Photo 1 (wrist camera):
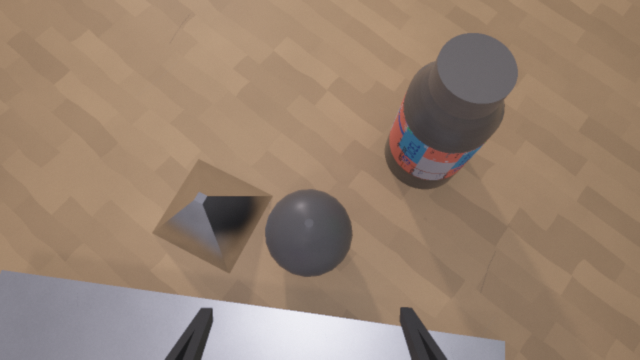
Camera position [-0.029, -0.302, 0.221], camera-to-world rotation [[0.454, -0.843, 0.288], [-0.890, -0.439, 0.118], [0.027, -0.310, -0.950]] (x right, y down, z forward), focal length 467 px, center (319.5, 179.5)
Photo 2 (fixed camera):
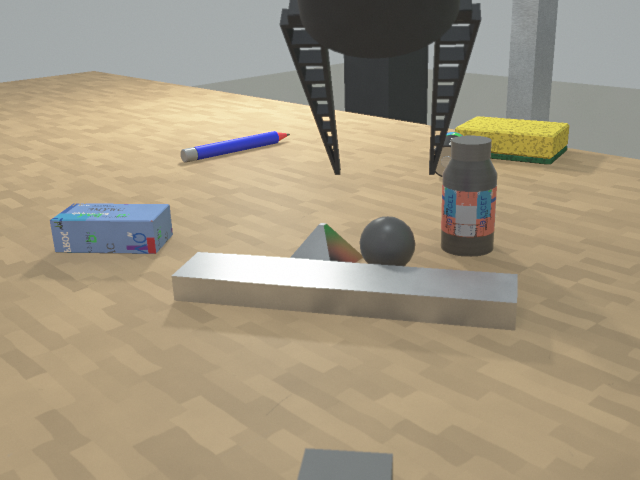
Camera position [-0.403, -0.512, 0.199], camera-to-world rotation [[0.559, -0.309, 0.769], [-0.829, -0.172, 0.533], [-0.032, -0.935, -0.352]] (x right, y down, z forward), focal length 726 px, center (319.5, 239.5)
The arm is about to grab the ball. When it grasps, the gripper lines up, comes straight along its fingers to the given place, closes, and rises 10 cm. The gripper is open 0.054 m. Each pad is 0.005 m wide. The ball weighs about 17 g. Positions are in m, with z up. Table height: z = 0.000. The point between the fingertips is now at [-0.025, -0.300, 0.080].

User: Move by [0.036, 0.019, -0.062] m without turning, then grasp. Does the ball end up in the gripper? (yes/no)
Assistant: yes

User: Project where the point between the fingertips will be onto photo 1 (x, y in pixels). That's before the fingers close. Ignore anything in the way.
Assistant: [307, 224]

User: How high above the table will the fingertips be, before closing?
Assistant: 0.018 m
